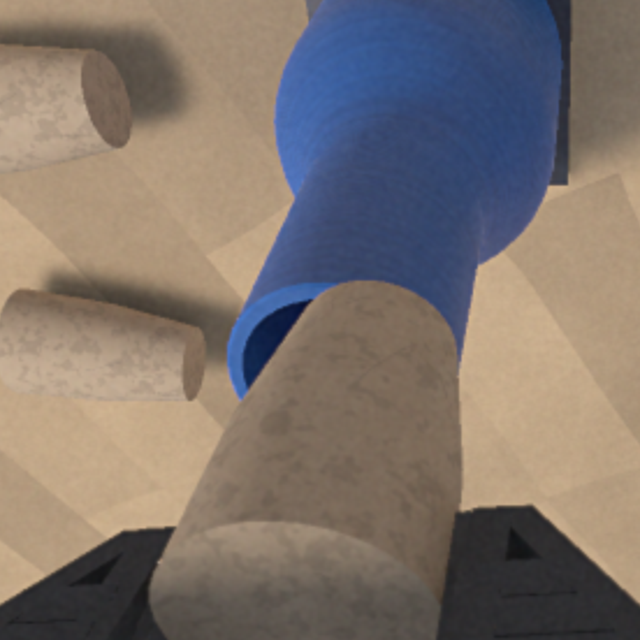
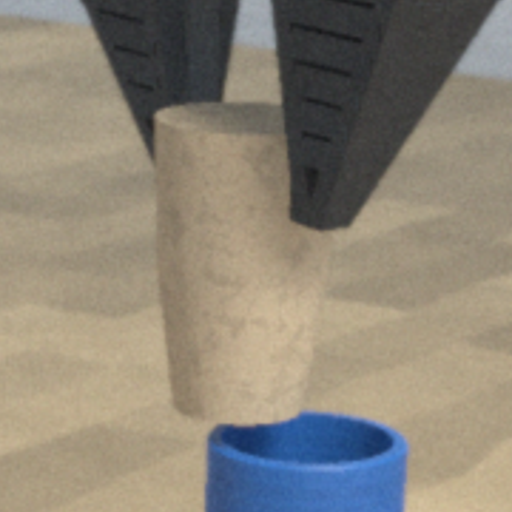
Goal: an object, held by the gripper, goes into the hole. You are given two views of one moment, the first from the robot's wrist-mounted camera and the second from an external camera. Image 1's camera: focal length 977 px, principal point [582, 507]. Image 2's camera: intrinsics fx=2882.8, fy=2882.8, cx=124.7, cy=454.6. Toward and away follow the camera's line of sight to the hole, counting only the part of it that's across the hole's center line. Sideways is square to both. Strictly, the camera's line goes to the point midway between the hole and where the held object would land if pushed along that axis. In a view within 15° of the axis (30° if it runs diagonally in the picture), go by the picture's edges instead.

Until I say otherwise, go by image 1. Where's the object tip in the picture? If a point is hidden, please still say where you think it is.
[378, 349]
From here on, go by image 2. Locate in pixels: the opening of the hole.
[307, 438]
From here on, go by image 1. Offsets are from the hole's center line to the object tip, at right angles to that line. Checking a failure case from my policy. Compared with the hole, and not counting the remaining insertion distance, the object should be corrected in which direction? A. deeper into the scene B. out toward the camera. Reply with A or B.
A
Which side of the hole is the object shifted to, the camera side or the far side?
The camera side, 8.7 mm.
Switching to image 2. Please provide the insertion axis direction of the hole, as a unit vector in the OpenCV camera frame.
[-0.02, 0.96, 0.29]
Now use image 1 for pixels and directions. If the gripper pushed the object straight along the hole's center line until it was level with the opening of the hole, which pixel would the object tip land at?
[383, 330]
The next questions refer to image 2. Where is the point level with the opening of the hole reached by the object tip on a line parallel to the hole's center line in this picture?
[236, 432]
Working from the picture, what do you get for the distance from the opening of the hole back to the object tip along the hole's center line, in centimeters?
0.34 cm
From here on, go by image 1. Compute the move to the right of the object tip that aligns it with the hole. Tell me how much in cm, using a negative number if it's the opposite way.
-0.27
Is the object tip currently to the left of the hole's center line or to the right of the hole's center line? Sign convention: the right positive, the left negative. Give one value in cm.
+0.27
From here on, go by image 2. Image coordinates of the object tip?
[237, 406]
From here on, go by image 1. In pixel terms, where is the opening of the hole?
[341, 382]
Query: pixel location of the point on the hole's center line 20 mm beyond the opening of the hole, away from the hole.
[302, 506]
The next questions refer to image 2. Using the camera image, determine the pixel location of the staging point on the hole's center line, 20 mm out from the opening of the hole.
[313, 284]
